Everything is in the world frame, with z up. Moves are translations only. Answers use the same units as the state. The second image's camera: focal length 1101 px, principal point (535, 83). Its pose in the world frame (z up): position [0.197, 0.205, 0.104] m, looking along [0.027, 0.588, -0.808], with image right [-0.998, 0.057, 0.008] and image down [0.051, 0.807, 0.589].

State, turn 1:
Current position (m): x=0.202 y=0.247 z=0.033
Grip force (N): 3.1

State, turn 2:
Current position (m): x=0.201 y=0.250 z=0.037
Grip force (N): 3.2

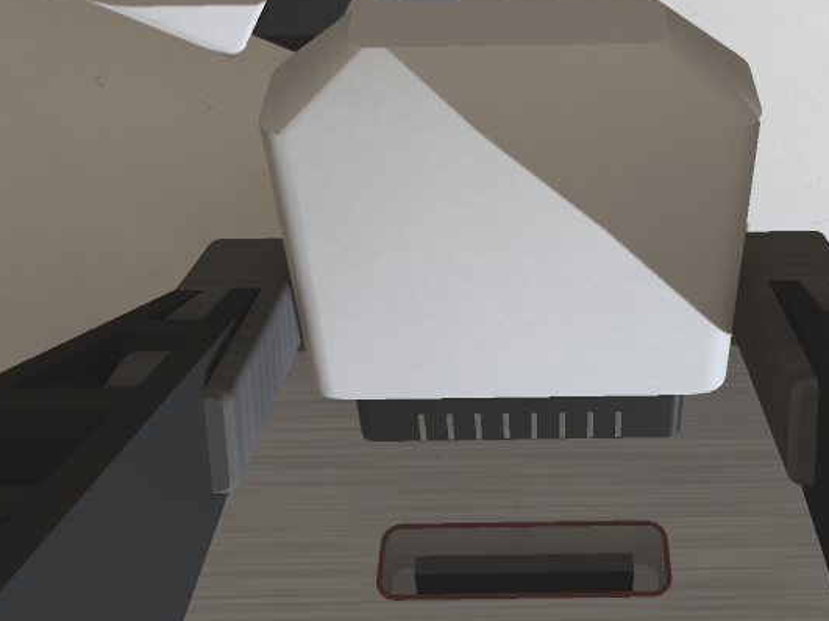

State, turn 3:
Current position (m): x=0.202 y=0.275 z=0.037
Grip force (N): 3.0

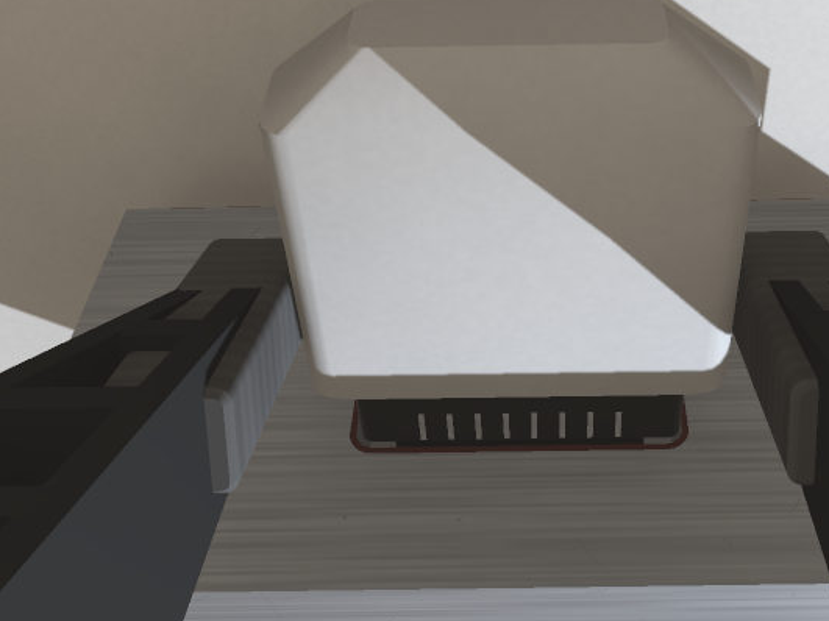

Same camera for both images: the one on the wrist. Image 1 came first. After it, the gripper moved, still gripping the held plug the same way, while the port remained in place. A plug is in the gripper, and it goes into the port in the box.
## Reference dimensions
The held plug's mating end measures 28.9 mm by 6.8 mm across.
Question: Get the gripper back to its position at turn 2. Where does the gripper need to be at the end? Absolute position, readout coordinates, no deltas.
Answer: x=0.201 y=0.250 z=0.037
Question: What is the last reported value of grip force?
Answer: 3.0 N
